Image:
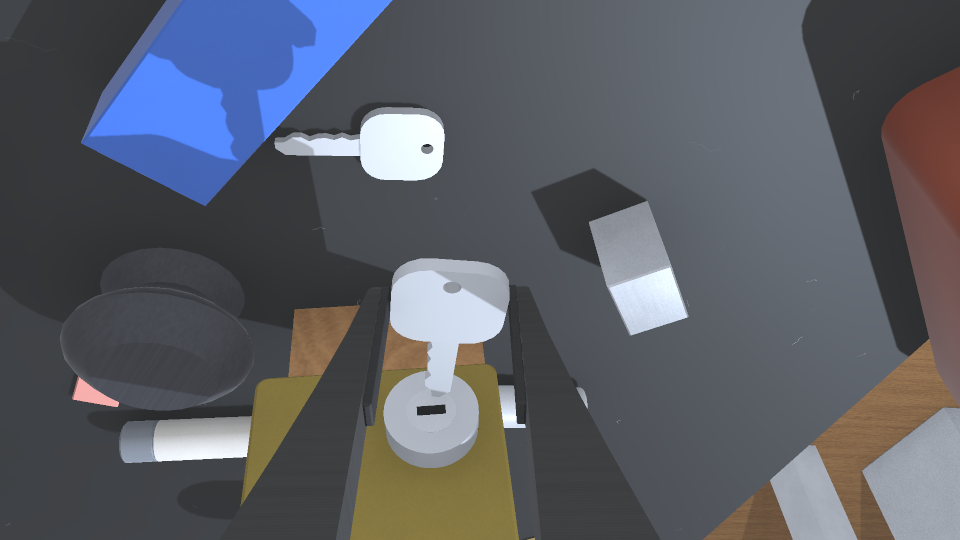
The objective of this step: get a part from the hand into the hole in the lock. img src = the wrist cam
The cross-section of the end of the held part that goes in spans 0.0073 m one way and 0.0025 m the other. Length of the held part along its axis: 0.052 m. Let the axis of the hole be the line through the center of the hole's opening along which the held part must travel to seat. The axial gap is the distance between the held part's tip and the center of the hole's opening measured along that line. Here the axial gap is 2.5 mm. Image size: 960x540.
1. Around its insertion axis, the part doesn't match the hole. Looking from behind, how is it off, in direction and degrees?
Clockwise by 5°
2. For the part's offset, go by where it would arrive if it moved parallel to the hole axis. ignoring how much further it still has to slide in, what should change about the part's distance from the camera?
make it closer
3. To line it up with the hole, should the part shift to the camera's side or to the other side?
the camera's side
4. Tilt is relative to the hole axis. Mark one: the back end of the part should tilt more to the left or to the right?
left
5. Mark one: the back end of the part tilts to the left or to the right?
right
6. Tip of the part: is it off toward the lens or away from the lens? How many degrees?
Away from the lens, 2°
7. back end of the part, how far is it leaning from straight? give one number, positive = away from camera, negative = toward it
-2°
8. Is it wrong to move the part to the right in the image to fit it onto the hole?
Yes
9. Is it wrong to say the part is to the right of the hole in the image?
No
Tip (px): (435, 392)
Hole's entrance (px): (431, 410)
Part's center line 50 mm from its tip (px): (453, 273)
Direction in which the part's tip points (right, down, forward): [-0.12, 0.64, 0.75]
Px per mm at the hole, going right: 3.8
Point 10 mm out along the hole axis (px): (430, 389)
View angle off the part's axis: 31°
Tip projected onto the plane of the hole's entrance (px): (435, 397)
